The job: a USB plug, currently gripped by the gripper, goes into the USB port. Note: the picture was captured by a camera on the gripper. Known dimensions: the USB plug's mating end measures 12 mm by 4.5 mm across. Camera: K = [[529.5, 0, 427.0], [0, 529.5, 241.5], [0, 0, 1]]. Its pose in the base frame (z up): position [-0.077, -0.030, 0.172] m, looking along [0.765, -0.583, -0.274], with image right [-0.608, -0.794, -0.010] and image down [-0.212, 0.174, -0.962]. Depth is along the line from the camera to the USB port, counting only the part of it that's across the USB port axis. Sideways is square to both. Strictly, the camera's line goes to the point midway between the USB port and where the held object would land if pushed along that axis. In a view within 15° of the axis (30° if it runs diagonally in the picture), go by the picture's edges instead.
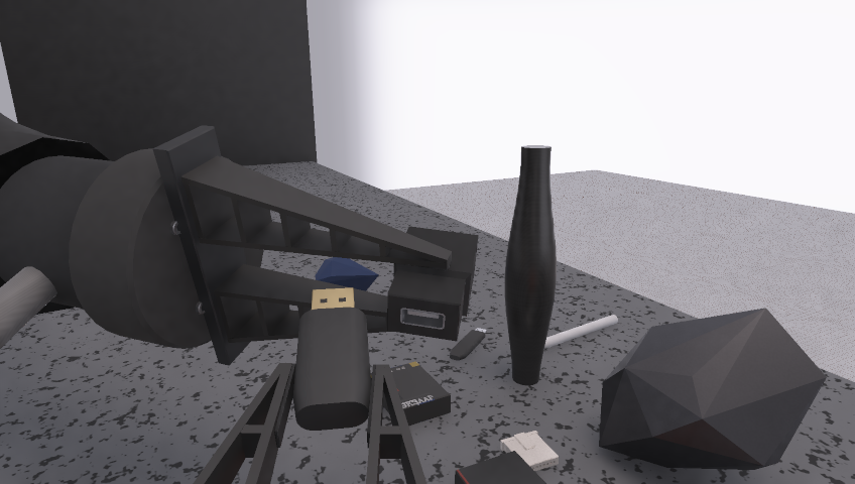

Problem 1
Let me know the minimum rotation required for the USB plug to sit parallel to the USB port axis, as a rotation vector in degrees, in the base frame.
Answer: [5, -2, -18]
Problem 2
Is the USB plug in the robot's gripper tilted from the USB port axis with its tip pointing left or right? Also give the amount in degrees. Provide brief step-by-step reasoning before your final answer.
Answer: Tip at (333, 294)
30 mm back along its center line: (333, 368)
If it were straight, that would be at (294, 365)
The difference has a component of 36.7 px right
At about 4.01 px/mm, that's 36.7 / 4.01 = 9.2 mm
Its rear end leans asin(9.2 / 30) = 18° that way, so its tip points left
Answer: 18° left
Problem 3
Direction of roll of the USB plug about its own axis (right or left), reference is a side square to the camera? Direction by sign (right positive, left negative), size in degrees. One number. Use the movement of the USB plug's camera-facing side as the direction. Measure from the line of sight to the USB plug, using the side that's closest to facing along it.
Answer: -3
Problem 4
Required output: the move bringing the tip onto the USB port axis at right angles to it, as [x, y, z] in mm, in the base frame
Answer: [-17.5, -19.1, -9.6]
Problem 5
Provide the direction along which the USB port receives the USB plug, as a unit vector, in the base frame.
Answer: [0.64, -0.72, 0.26]
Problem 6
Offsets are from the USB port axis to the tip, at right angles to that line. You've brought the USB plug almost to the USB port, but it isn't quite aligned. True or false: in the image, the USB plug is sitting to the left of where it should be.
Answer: True
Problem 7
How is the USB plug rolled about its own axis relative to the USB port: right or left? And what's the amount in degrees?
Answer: 0°
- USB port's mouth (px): (422, 318)
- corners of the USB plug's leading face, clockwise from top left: (312, 289), (353, 287), (353, 299), (313, 301)
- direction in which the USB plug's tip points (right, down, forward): [-0.14, -0.53, 0.83]
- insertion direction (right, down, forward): [0.18, -0.51, 0.84]
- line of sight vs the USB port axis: 41°
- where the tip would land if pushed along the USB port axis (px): (337, 287)
